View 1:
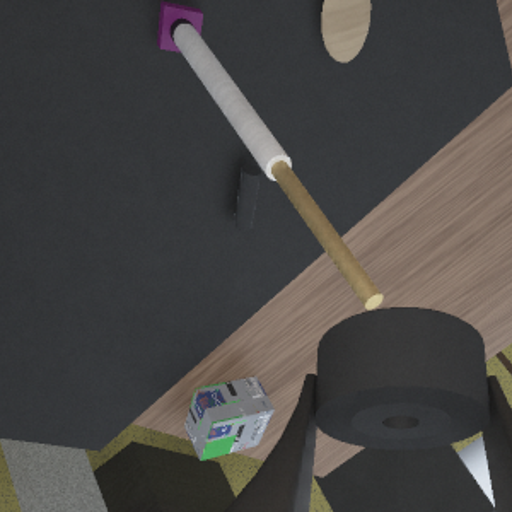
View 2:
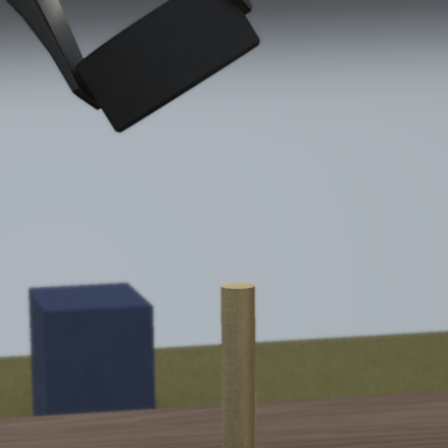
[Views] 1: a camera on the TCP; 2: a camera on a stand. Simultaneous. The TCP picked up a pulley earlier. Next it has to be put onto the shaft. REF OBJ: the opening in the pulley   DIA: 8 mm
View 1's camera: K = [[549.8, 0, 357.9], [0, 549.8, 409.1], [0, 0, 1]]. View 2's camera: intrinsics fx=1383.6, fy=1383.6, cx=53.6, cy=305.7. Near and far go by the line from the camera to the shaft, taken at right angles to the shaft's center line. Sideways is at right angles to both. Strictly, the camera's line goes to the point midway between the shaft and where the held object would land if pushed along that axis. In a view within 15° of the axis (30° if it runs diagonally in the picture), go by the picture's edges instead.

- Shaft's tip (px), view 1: (374, 301)
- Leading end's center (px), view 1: (400, 350)
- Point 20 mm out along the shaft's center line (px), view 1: (407, 348)
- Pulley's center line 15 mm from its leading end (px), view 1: (400, 411)
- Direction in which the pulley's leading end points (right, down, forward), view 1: [0.02, -0.92, 0.38]
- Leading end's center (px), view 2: (189, 89)
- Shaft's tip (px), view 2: (237, 285)
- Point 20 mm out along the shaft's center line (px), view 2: (236, 184)
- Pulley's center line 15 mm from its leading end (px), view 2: (153, 31)
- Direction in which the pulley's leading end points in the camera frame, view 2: [0.53, 0.84, 0.07]
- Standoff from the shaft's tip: 37.6 mm
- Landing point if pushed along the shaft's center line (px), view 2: (191, 258)
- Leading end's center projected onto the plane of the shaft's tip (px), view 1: (322, 240)
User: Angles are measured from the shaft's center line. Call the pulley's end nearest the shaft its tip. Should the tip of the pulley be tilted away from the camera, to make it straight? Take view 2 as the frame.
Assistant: Yes
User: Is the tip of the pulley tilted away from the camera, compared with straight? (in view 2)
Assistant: No
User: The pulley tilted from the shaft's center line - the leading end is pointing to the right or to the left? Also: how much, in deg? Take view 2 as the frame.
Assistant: Right, 31 degrees
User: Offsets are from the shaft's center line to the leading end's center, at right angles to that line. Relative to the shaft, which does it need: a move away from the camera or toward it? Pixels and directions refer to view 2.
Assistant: toward
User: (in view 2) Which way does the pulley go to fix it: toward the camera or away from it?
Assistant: Toward the camera, 38.2 mm.
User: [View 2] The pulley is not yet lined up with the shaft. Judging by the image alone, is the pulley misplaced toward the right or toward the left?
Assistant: Toward the left
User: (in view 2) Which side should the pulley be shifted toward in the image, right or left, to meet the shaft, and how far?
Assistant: Right, 9.6 mm
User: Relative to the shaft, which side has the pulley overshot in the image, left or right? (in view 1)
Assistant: Left
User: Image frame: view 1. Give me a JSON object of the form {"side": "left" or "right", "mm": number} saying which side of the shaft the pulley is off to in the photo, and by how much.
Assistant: {"side": "left", "mm": 1.7}
